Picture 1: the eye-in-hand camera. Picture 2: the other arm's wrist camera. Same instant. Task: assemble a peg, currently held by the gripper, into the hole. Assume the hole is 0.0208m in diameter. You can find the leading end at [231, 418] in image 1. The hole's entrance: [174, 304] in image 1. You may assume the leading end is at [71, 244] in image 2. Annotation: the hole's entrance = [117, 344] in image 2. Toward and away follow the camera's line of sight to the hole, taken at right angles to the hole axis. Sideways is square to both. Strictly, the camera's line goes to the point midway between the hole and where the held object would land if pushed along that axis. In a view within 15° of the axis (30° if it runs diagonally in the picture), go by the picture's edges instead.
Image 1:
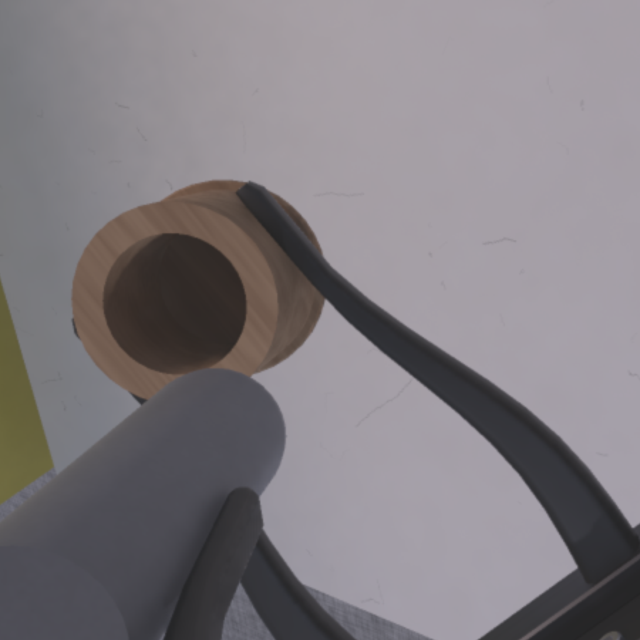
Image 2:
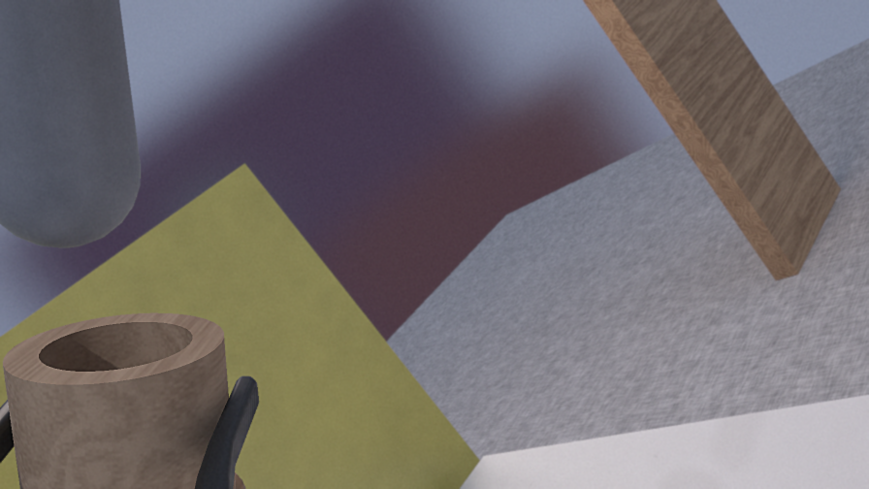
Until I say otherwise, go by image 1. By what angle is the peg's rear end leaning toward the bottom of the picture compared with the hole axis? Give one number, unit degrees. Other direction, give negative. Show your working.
Leading end at [231, 418]
50 mm back along its center line: [88, 574]
If it were straight, that would be at [81, 553]
The difference has a component of 21.3 px toward the bottom of the picture
At about 10.39 px/mm, that's 21.3 / 10.39 = 2.1 mm
Its rear end leans asin(2.1 / 50) = 2° that way, so its leading end points toward the top of the picture
Answer: 2

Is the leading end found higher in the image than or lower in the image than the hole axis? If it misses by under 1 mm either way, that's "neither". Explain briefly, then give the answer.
Leading end at [231, 418], hole at [174, 304]
Gap along the axis ≈ 18.9 mm
Pushed straight in, it lands at [267, 386]
Its miss has a component of 82.5 px toward the bottom of the picture
Scale that way ≈ 6.76 px/mm
Offset = 82.5 / 6.76 = 12.2 mm
Answer: lower

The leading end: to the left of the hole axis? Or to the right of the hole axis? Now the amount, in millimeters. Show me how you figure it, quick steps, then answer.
Leading end at [231, 418], hole at [174, 304]
Gap along the axis ≈ 18.9 mm
Pushed straight in, it lands at [267, 386]
Its miss has a component of 89.0 px to the right
Scale that way ≈ 6.89 px/mm
Offset = 89.0 / 6.89 = 12.9 mm
Answer: right, 12.9 mm
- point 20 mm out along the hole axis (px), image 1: [124, 328]
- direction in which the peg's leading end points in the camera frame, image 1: [-0.02, -0.20, 0.98]
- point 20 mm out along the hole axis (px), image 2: [103, 207]
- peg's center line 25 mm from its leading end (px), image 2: [38, 26]
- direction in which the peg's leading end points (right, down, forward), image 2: [0.04, 0.96, 0.26]
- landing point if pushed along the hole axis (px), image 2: [89, 392]
